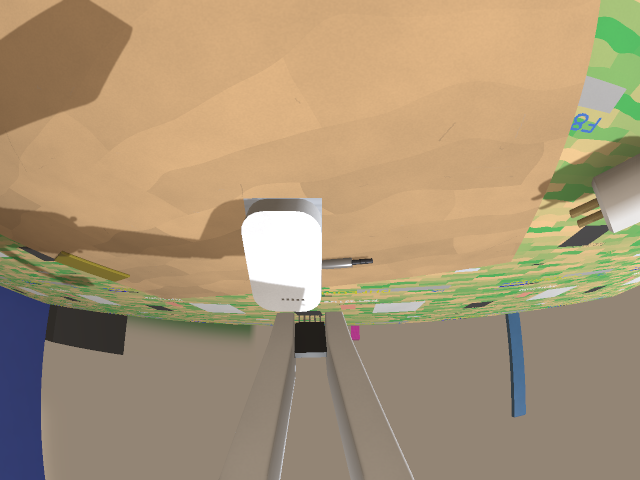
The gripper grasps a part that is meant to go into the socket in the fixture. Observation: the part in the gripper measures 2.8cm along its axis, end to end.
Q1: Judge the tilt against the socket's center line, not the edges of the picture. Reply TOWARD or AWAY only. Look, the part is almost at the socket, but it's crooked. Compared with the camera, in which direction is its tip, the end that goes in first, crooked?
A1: AWAY
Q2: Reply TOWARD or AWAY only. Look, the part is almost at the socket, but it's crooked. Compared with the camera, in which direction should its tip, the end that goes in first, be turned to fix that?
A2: TOWARD
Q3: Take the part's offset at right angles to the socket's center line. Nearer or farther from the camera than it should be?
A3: farther
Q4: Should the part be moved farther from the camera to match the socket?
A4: No
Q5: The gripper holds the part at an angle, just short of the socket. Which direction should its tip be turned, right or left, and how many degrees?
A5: Right, 2 degrees
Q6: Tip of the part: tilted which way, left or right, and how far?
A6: 2° to the left
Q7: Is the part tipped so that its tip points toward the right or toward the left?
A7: Its tip points toward the left.
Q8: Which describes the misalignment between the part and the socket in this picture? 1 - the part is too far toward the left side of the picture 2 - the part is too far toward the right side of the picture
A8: 2
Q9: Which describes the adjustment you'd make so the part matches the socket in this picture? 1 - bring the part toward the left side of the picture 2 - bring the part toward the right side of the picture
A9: 1
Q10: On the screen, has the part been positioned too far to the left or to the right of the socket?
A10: It has been positioned too far to the right.
